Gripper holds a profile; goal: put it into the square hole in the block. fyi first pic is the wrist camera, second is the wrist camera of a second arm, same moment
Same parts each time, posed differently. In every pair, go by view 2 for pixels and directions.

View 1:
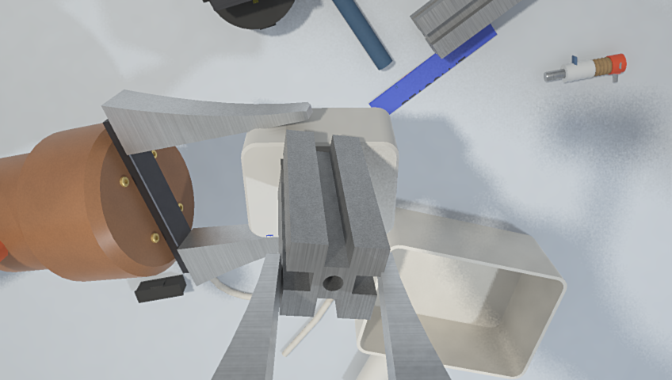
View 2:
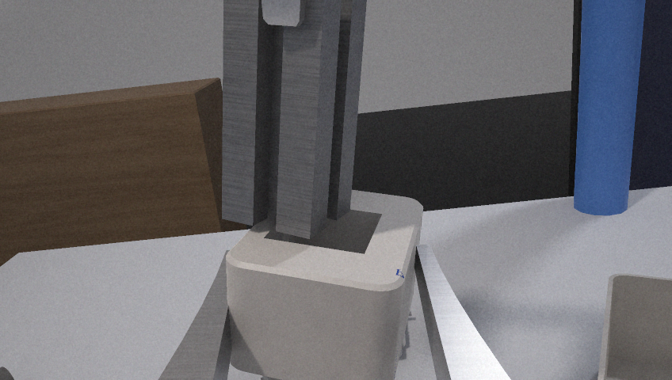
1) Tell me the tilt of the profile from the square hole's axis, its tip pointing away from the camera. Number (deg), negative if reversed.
-4

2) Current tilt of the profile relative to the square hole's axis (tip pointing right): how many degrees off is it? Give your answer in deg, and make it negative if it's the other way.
-1

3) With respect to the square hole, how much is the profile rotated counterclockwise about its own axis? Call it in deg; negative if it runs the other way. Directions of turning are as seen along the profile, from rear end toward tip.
-10

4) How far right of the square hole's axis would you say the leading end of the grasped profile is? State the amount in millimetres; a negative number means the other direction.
-12.1
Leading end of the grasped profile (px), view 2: [288, 214]
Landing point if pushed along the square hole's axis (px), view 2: [288, 219]
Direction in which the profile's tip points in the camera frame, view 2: [-0.07, 0.96, 0.28]
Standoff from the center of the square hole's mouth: 1.5 mm

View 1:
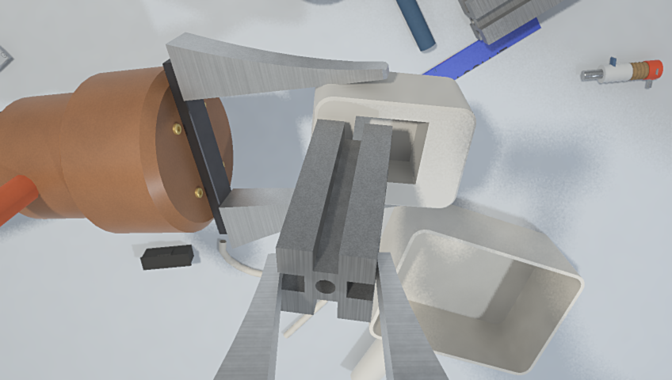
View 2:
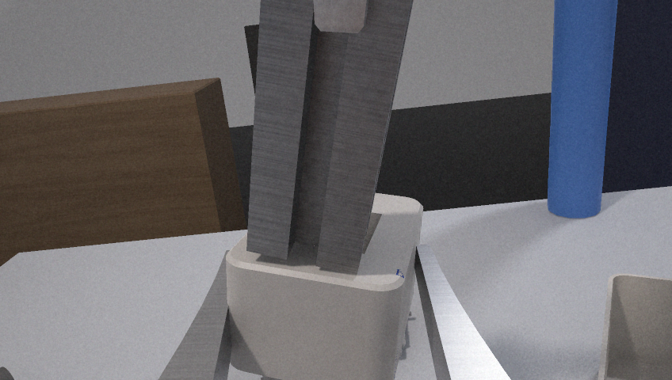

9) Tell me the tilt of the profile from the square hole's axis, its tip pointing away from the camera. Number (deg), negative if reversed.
10

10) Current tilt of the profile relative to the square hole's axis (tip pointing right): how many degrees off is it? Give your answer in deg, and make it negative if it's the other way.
-5

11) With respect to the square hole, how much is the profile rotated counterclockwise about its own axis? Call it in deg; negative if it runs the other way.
5

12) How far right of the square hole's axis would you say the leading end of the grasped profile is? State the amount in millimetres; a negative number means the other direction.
-3.9
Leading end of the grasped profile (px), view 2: [313, 231]
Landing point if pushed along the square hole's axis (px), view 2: [312, 244]
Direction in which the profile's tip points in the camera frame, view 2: [-0.13, 0.85, 0.51]
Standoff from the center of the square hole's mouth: 4.2 mm

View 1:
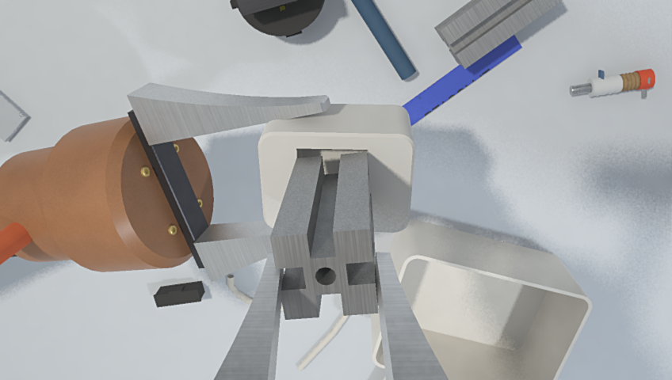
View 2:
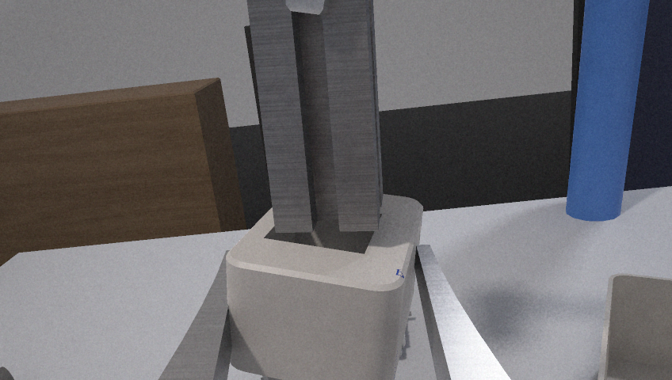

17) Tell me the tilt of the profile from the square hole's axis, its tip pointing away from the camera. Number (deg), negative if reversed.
-2

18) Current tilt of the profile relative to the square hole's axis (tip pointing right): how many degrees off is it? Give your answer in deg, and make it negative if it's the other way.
7

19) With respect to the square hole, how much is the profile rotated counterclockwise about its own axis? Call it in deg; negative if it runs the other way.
7

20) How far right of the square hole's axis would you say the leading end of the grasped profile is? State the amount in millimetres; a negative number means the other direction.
1.8
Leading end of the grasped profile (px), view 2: [333, 212]
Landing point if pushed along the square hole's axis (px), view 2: [332, 223]
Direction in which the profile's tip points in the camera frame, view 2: [0.08, 0.94, 0.32]
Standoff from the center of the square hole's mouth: 3.9 mm

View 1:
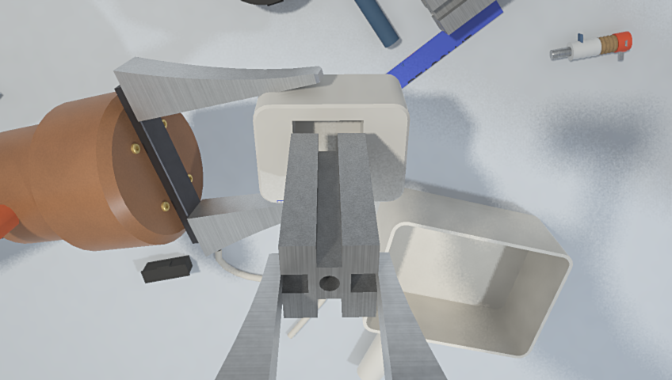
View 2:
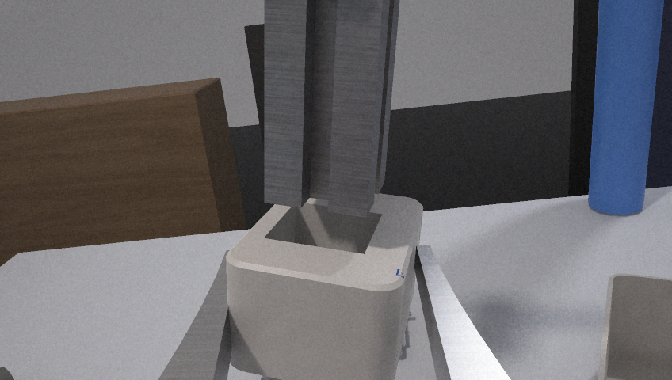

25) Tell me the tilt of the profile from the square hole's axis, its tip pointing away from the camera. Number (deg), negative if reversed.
0

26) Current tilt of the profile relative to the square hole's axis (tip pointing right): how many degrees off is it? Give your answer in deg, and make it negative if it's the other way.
0

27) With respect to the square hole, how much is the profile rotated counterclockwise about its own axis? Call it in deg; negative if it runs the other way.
0

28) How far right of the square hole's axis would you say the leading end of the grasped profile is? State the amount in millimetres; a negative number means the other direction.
0.0
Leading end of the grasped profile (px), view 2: [328, 192]
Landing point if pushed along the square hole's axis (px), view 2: [326, 225]
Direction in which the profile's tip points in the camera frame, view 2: [-0.05, 0.93, 0.36]
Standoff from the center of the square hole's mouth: 11.2 mm
